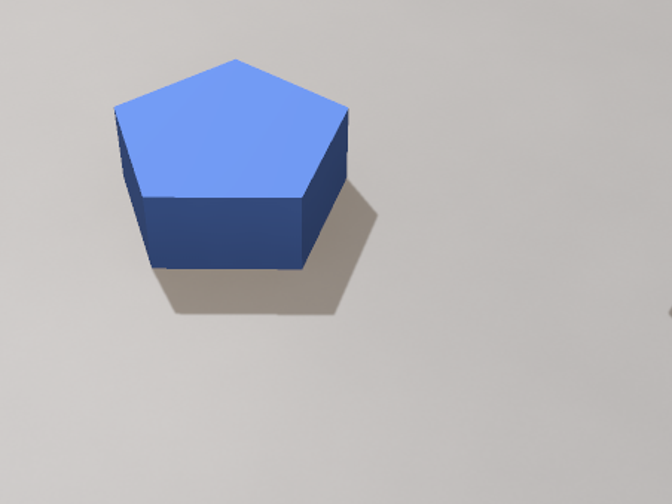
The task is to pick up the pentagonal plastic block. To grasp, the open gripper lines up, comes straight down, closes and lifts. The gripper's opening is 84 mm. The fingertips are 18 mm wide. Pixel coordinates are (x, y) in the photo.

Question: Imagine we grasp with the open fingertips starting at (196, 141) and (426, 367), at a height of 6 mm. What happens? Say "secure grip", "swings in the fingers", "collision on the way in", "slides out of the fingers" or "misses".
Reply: collision on the way in
